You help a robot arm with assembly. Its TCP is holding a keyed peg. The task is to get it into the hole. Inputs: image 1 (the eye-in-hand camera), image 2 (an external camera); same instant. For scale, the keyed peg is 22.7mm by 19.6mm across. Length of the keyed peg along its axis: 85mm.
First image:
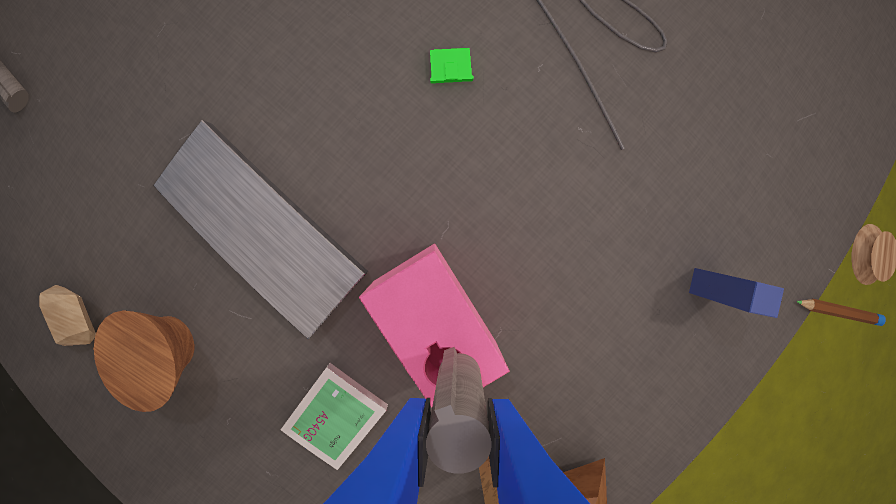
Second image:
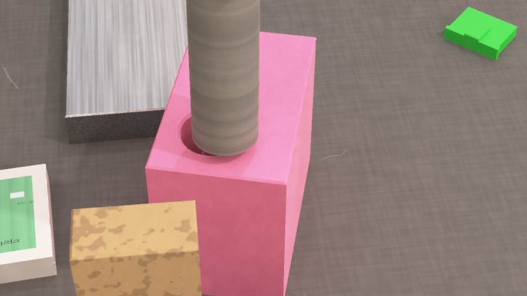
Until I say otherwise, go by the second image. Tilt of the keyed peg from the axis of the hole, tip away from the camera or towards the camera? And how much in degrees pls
Towards, 5 degrees
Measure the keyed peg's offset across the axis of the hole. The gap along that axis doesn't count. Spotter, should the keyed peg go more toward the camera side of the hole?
No
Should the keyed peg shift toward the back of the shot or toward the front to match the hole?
Toward the back
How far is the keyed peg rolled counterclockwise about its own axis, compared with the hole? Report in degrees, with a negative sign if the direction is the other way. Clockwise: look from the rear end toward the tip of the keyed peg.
-10
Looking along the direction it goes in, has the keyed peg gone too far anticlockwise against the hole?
No
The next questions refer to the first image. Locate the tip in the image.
(459, 373)
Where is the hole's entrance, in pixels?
(445, 368)
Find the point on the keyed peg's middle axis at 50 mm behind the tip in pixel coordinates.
(459, 407)
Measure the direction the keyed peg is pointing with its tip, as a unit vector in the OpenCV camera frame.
[0.02, 0.00, 1.00]
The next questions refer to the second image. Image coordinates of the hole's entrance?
(213, 130)
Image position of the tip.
(225, 134)
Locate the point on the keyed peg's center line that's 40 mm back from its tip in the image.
(223, 18)
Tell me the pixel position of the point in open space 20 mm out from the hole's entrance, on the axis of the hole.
(211, 80)
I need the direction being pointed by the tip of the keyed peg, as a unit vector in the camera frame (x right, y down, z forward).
[-0.01, 0.77, 0.64]
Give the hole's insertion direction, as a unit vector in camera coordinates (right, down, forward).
[0.00, 0.71, 0.70]
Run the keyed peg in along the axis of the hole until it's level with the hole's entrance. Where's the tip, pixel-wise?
(225, 142)
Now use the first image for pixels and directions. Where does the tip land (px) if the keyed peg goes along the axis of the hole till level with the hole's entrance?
(459, 371)
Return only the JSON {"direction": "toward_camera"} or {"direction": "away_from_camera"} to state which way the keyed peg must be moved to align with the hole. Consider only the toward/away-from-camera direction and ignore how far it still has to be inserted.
{"direction": "toward_camera"}
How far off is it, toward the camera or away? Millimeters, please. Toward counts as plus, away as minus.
-2 mm
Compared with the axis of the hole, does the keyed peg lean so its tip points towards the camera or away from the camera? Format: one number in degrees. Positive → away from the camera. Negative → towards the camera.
4
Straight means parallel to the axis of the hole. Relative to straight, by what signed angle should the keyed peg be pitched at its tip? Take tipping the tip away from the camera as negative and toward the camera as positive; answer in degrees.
+4°
